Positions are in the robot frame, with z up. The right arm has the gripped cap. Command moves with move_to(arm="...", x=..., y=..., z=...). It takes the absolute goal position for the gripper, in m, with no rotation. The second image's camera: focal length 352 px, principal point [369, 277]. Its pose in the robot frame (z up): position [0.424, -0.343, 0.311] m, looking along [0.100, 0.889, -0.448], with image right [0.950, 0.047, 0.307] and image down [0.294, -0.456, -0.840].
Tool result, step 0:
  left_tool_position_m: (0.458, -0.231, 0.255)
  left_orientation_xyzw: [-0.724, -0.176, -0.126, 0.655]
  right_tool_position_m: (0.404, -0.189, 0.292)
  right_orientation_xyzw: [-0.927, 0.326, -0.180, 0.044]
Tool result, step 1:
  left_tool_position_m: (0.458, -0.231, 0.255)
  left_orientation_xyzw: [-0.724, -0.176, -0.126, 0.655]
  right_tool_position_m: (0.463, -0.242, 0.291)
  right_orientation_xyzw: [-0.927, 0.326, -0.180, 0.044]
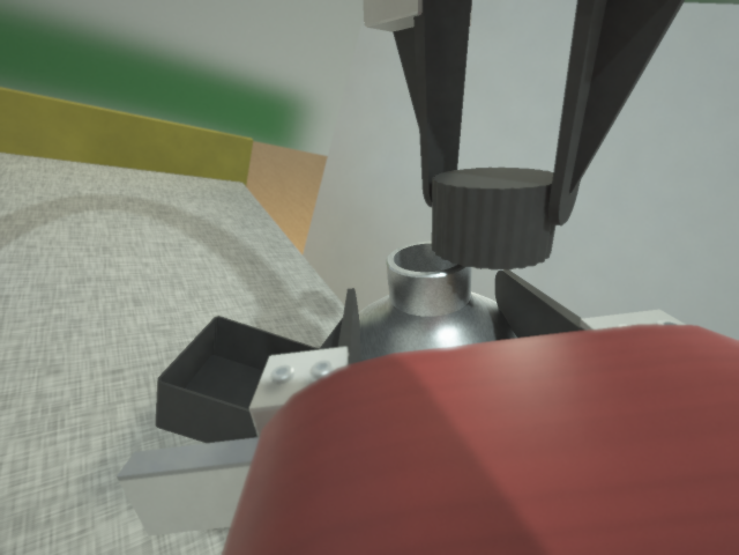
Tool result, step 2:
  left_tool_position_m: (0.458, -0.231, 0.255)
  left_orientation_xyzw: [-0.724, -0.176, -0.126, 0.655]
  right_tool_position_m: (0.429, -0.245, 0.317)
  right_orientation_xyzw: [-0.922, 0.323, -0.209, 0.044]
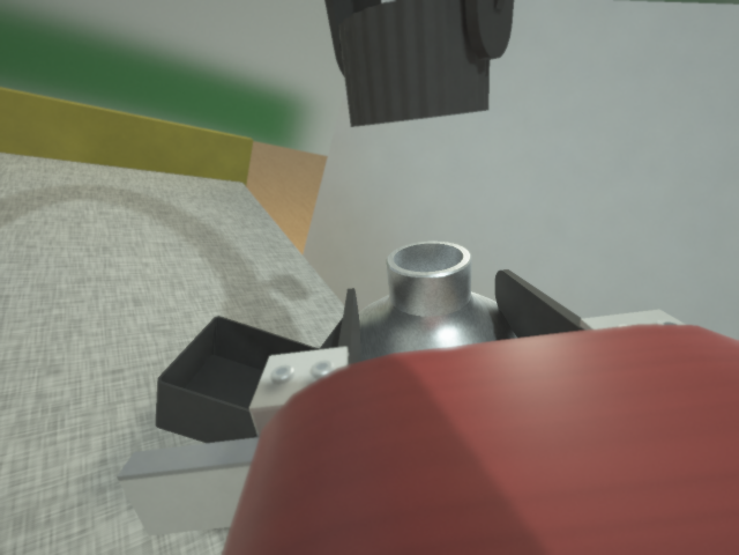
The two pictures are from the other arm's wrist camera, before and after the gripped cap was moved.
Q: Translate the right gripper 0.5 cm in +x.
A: move_to(arm="right", x=0.434, y=-0.245, z=0.317)
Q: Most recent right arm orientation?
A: [-0.922, 0.323, -0.209, 0.044]
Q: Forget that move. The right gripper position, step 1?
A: (0.463, -0.242, 0.291)
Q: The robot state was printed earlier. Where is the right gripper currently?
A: (0.429, -0.245, 0.317)
